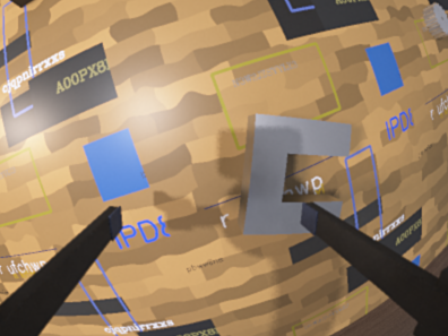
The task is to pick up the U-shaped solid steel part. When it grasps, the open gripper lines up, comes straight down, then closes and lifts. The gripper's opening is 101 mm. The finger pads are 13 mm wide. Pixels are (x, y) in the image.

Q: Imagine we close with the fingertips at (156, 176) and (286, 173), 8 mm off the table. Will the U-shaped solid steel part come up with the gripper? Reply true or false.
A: true
